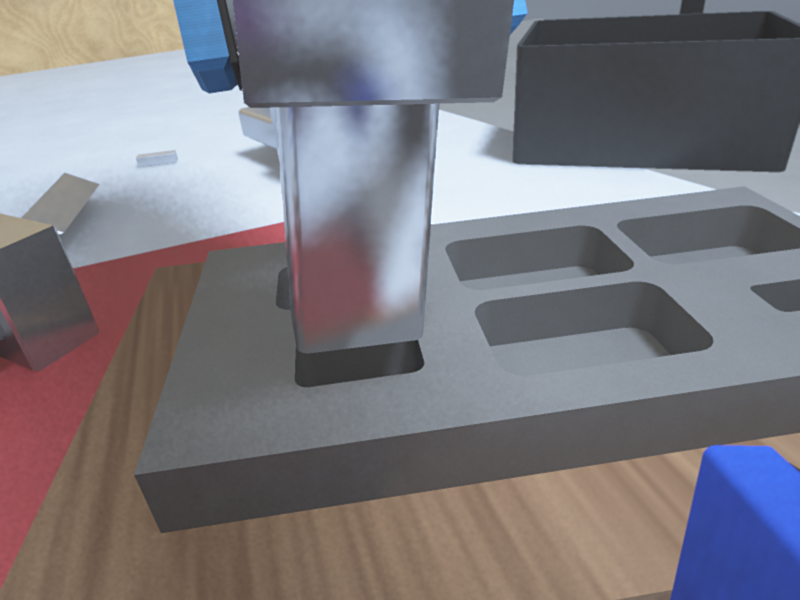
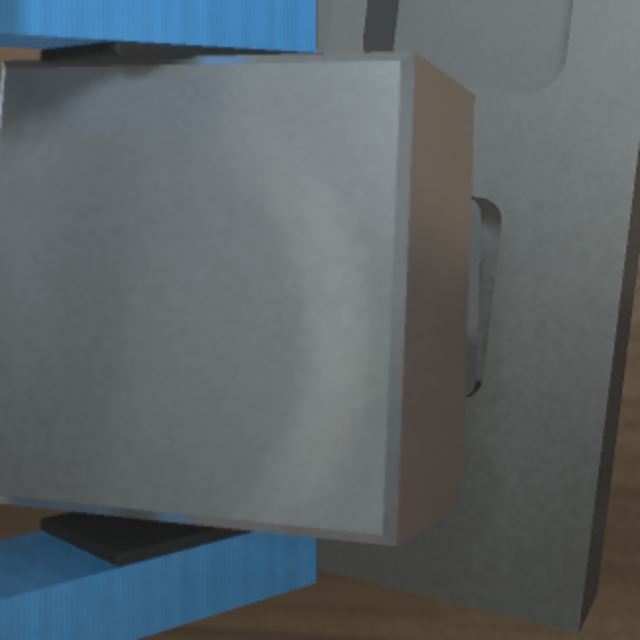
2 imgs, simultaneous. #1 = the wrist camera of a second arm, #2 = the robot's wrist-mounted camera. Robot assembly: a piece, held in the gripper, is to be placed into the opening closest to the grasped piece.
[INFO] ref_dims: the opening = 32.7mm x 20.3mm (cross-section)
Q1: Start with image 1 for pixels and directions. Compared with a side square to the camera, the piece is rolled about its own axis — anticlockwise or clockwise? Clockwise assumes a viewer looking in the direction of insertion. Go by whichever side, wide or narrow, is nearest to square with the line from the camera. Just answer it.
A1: anticlockwise
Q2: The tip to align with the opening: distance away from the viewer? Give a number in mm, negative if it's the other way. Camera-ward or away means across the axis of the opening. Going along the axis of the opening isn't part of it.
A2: +0.9
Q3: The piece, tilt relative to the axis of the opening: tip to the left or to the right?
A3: left
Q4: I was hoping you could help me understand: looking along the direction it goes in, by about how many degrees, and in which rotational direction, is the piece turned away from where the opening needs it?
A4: 7° counterclockwise
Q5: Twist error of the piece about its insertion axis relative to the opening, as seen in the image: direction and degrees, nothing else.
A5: counterclockwise 7°
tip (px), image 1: (356, 324)
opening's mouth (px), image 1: (358, 355)
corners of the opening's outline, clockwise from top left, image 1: (295, 340), (414, 324), (427, 370), (294, 389)
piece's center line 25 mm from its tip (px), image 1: (355, 233)
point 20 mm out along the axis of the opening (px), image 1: (349, 289)
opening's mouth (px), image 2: (432, 291)
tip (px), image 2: (420, 294)
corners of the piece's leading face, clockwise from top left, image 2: (368, 195), (481, 197), (475, 399), (360, 391)
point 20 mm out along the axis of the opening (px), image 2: (395, 303)
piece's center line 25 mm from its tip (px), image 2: (371, 292)
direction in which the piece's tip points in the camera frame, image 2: [0.31, 0.13, 0.94]
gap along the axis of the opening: 10.1 mm
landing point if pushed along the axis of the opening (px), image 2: (437, 289)
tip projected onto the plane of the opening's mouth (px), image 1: (360, 356)
